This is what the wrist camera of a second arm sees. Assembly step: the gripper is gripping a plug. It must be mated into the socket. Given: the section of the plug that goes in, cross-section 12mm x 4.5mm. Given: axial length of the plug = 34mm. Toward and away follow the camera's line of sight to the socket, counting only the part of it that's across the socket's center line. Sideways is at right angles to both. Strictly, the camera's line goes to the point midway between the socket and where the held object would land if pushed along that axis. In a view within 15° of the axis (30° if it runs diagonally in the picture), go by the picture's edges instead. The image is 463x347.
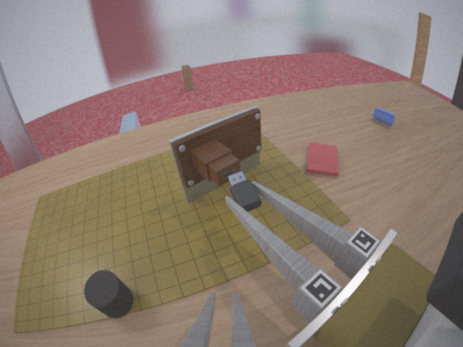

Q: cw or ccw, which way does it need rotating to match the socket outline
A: cw

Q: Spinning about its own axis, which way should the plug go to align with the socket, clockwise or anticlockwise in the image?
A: It should go clockwise.

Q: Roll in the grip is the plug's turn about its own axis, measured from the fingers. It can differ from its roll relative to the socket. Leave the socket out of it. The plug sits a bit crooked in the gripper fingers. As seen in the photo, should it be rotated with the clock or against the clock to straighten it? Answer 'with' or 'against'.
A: with

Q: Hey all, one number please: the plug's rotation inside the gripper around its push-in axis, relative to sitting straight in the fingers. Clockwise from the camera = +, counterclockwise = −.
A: -10.2°

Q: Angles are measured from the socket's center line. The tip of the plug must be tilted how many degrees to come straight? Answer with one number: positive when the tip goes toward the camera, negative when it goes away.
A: +3.5°

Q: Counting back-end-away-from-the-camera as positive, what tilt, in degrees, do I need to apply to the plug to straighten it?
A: 3.5 degrees

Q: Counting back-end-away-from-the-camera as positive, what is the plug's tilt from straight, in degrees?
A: -3.5 degrees

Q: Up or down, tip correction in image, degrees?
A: Down 18.6°

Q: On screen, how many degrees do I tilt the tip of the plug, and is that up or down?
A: 18.6°, down

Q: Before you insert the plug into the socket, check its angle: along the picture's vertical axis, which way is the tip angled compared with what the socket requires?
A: Up

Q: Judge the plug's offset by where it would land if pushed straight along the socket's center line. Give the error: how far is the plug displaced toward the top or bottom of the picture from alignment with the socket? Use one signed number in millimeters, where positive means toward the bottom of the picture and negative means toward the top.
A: -2.0 mm

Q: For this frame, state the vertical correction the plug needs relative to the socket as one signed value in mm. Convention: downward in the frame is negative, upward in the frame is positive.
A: -2.0 mm
